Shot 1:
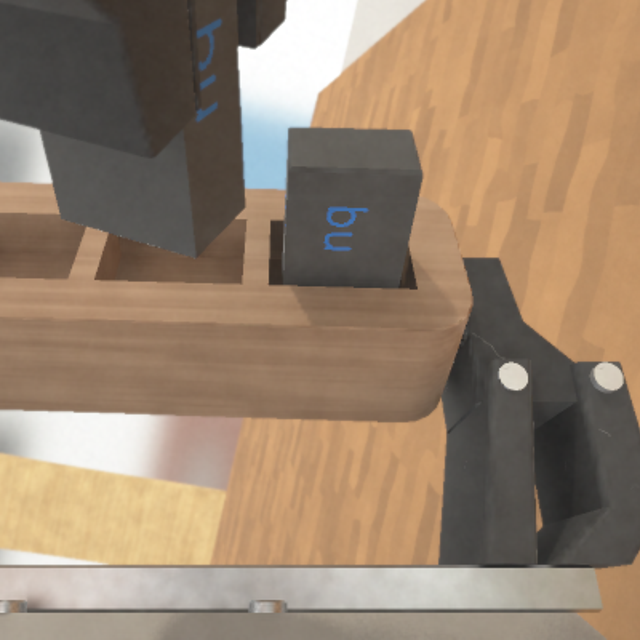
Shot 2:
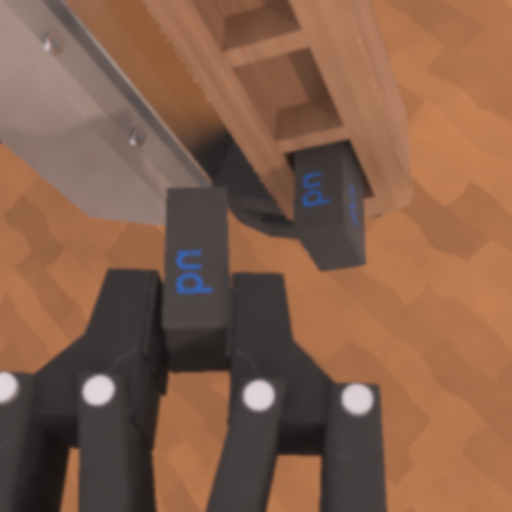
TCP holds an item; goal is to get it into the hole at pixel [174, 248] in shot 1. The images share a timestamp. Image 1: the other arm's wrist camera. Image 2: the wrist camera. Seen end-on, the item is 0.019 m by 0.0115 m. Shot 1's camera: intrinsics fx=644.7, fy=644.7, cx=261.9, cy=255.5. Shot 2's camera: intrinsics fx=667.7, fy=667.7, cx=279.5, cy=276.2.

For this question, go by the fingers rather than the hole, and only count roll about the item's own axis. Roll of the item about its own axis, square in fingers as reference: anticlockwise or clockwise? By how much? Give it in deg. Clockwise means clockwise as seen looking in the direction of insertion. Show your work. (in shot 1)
Across its tip, its midline runs from (95, 201) to (218, 234)
Square in the fingers, that would run from (93, 203) to (220, 231)
So it's rolled about 4° clockwise
Answer: 4 degrees clockwise
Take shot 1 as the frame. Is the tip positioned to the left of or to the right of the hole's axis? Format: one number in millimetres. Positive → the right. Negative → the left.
-2.2
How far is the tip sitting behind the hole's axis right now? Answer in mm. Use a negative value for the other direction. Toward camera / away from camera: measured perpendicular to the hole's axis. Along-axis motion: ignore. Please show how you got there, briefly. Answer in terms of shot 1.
Shot 1: tip at (154, 216), hole at (174, 248)
Shot 2: tip at (198, 215), hole at (290, 98)
Let g be the gap along the axis, d the offset away from shot 1's camera, and s the offset to the right in shot 1
s ≈ -2.2 mm
In shot 1 it looks 4.0 mm out along the axis: 0.74 g + 0.67 d + 0.01 s = 4.0
In shot 2 it looks 23.6 mm out along the axis: 0.73 g - 0.38 d + 0.57 s = 23.6
Solving: g = 23.6 mm, d = -20.1 mm
Answer: -20.1
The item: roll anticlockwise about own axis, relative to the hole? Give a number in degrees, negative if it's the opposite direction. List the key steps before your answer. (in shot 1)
Across its tip, its midline runs from (95, 201) to (218, 234)
Matched to the hole, that would run from (81, 217) to (227, 216)
So it's rolled about 25° clockwise
Answer: -25
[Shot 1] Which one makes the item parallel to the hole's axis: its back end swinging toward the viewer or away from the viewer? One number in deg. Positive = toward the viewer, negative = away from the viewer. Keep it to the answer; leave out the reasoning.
7
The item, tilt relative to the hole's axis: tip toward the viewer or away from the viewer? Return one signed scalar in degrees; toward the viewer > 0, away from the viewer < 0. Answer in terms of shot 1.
7
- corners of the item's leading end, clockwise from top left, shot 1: (68, 221), (120, 182), (239, 212), (195, 258)
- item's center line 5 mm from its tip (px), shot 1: (149, 180)
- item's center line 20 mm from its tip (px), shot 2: (198, 300)
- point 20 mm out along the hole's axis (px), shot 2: (288, 176)
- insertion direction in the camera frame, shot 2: [0.03, -0.88, 0.47]
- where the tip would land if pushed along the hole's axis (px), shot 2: (208, 126)
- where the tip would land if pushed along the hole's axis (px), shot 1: (171, 341)
